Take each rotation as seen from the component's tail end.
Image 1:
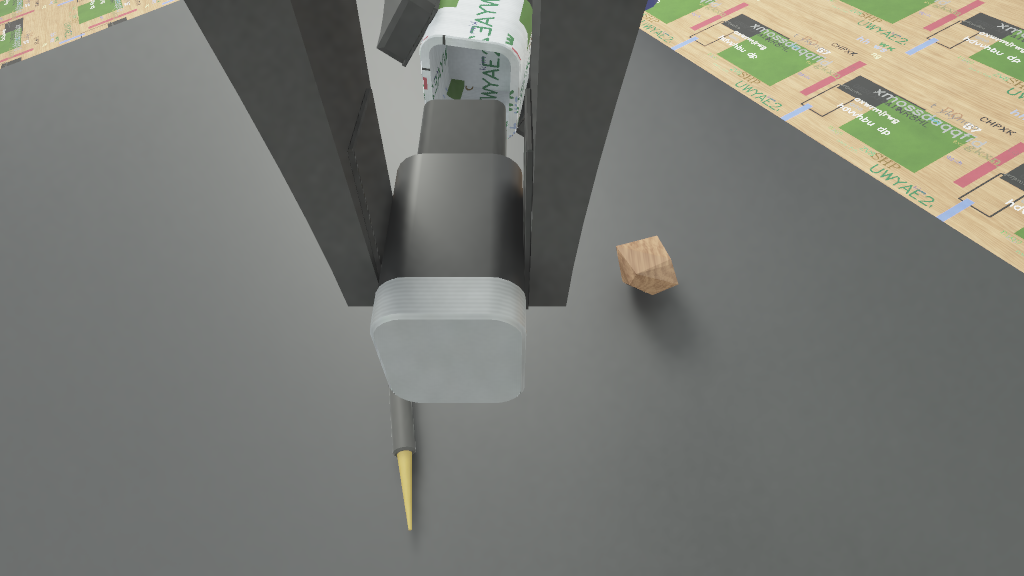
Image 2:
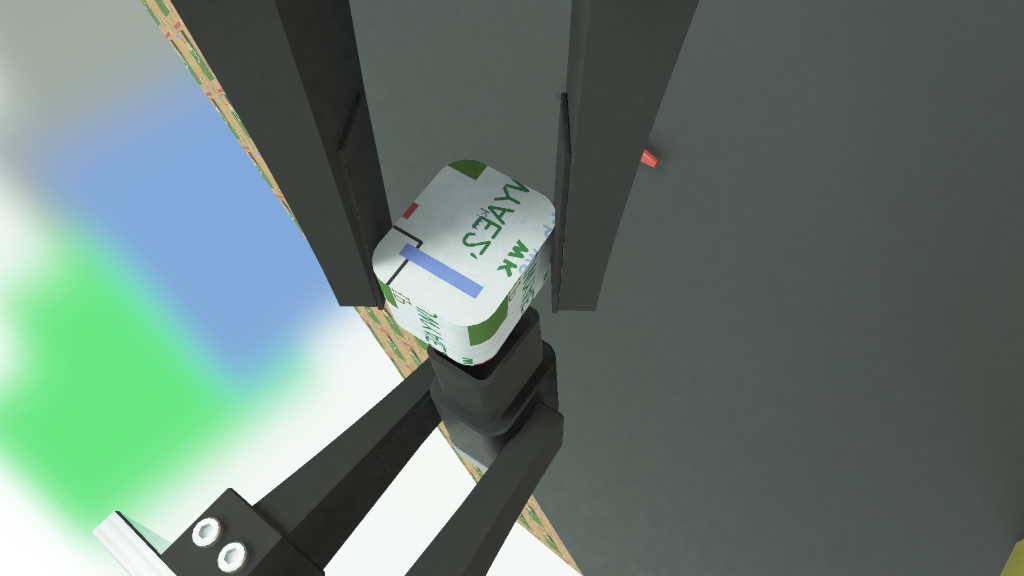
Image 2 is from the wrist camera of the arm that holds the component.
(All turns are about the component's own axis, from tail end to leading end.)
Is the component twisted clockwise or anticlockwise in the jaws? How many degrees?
Clockwise, 31°

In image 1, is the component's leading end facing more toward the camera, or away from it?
Toward
